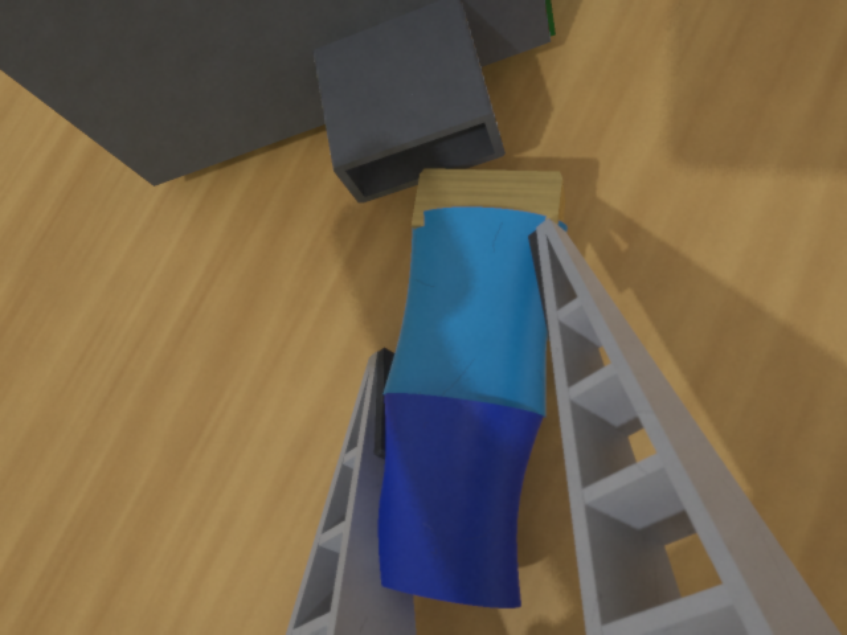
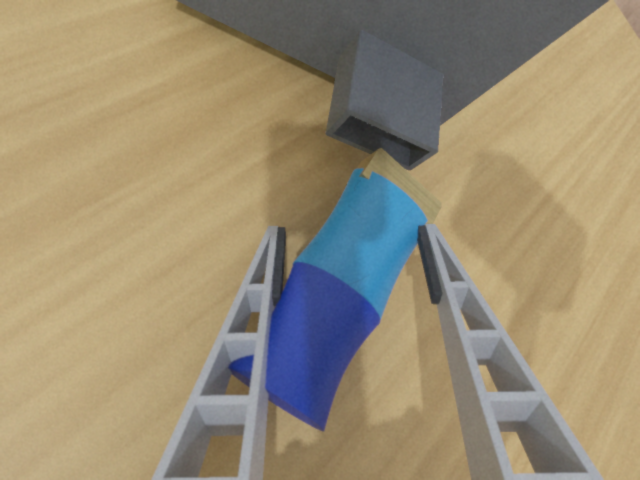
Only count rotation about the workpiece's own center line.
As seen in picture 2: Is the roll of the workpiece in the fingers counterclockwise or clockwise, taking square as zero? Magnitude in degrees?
30 degrees clockwise
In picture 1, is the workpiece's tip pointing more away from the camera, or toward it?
away
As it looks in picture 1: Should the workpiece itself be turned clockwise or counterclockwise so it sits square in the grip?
counterclockwise
